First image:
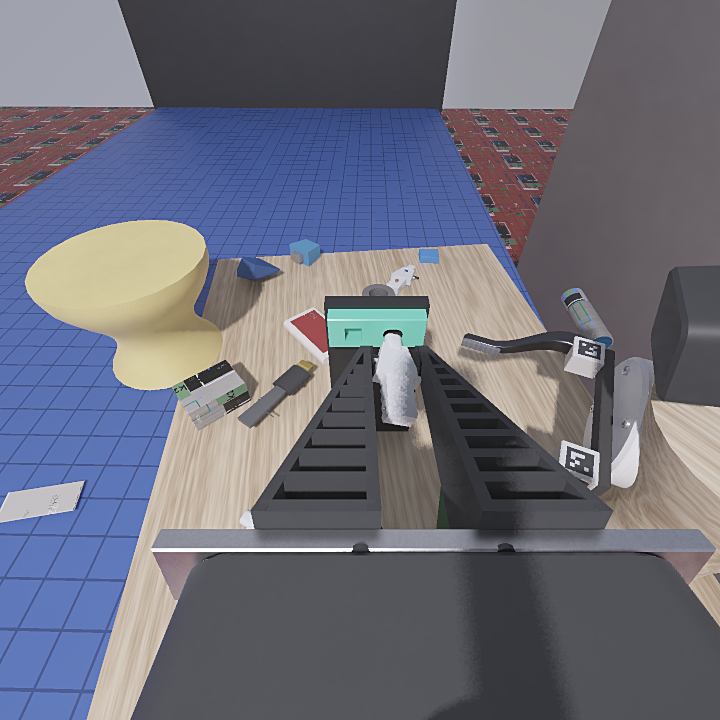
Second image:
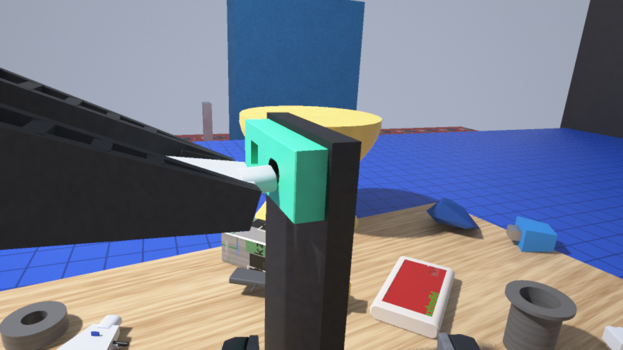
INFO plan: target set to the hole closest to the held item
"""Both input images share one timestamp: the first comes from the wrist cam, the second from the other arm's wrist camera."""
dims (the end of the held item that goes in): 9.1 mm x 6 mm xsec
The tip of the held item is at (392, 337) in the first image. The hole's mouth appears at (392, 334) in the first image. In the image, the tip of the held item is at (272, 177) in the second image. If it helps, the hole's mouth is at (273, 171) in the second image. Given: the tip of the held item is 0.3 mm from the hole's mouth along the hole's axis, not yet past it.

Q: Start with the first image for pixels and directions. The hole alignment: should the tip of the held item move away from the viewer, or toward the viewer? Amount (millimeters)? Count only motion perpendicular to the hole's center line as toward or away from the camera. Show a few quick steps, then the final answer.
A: The first image: leading end at (392, 337), hole at (392, 334)
The second image: leading end at (272, 177), hole at (273, 171)
Let g be the gap along the axis, d the offset away from the first image's camera, and s the offset to the right in the first image
s ≈ -0.2 mm
In the first image it looks 1.6 mm out along the axis: 0.68 g + 0.73 d = 1.6
In the second image it looks 1.8 mm across the axis (down is positive): 0.98 d + 0.17 s = 1.8
Solving: g = 0.3 mm, d = 1.9 mm
=> toward, 1.9 mm
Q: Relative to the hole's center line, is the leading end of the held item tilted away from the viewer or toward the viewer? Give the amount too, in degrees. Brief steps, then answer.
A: Leading end at (392, 337)
50 mm back along its center line: (400, 419)
If it were straight, that would be at (399, 416)
The difference has a component of 2.9 px away from the viewer
At about 1.31 px/mm, that's 2.9 / 1.31 = 2.2 mm
Its rear end leans asin(2.2 / 50) = 3° that way, so its leading end points toward the viewer
=> toward, 3°
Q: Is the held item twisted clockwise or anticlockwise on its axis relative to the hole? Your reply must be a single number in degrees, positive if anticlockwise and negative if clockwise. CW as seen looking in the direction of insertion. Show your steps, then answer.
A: Across its leading end, its midline runs from (385, 336) to (400, 339)
Matched to the hole, that would run from (384, 337) to (400, 337)
So it's rolled about 18° clockwise
=> -18
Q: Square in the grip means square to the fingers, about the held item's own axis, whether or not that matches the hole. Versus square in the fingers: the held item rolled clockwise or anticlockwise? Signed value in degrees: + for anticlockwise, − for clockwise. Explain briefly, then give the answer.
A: Across its leading end, its midline runs from (385, 336) to (400, 339)
Square in the fingers, that would run from (384, 337) to (400, 337)
So it's rolled about 18° clockwise
=> -18
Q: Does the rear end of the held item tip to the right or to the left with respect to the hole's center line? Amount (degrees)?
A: 0°
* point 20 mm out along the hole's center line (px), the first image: (395, 362)
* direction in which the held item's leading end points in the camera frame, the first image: [-0.01, -0.75, 0.66]
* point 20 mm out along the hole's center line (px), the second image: (202, 177)
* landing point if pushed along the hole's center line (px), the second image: (273, 177)
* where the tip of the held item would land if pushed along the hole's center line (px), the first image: (392, 337)
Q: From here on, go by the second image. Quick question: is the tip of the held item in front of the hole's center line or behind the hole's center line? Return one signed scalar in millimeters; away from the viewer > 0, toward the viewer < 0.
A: 0.6
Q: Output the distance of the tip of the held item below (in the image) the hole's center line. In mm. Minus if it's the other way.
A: 1.8
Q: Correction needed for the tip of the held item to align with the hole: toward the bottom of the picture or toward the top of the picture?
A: up
